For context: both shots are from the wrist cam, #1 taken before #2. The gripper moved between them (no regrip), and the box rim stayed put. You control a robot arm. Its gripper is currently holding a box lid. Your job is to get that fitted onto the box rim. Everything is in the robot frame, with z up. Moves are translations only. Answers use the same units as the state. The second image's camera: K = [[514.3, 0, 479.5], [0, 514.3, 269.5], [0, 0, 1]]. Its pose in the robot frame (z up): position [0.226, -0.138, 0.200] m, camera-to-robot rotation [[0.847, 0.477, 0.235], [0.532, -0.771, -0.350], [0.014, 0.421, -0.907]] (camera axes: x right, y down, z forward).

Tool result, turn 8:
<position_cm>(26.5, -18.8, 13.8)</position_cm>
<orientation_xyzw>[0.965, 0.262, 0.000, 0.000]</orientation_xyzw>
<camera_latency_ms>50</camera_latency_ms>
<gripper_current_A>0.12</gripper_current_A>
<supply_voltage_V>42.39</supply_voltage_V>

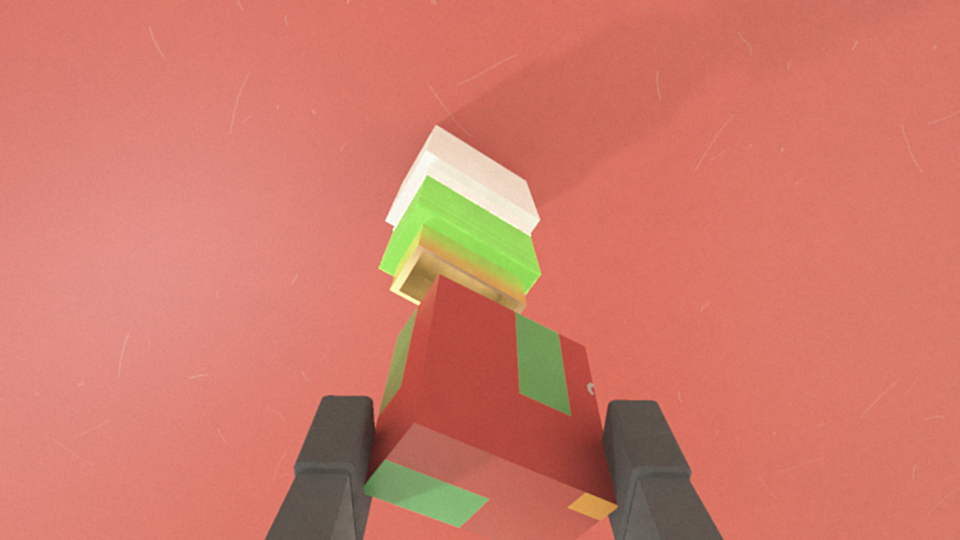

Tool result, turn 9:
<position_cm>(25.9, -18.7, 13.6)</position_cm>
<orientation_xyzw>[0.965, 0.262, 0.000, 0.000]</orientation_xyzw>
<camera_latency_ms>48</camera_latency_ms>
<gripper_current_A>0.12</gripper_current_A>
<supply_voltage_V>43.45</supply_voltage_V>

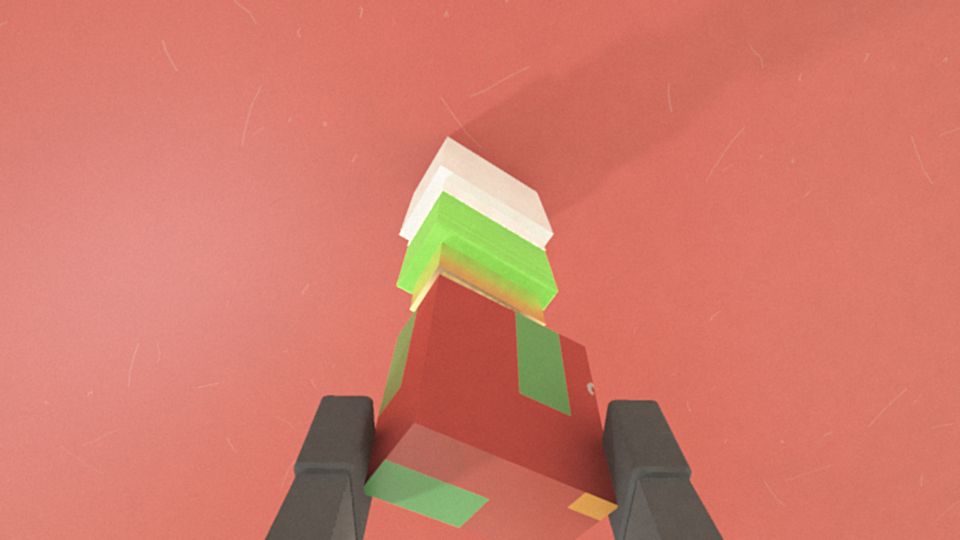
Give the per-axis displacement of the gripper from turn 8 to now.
(-0.6, 0.1, -0.2)
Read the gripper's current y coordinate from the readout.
-18.7 cm
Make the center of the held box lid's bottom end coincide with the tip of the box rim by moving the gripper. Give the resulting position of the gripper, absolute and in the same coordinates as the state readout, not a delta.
(25.8, -19.1, 12.2)
